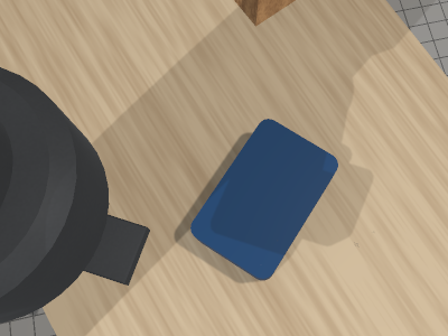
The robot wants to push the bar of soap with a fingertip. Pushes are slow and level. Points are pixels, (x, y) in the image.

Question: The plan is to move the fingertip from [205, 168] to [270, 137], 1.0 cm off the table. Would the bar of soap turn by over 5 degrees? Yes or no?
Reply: Yes
